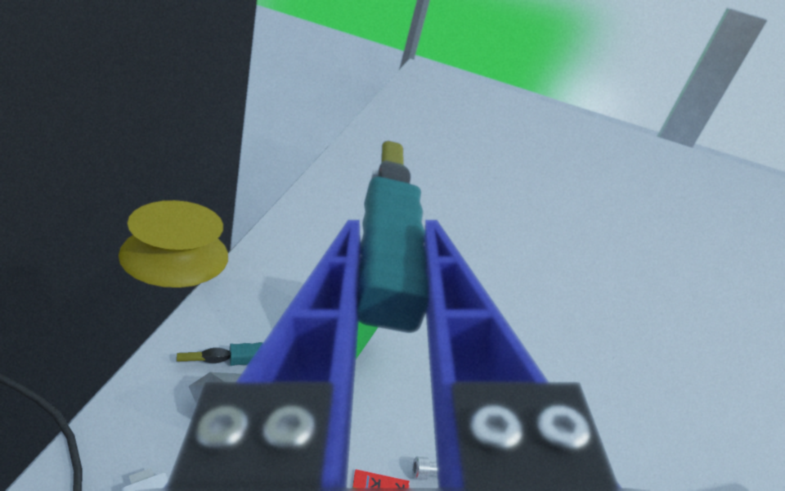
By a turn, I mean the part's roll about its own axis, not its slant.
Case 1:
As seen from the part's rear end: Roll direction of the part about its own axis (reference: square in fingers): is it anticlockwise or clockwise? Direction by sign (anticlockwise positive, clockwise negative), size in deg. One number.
-14

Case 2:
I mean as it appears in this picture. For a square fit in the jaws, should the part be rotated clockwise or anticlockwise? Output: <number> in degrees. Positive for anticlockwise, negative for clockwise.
14
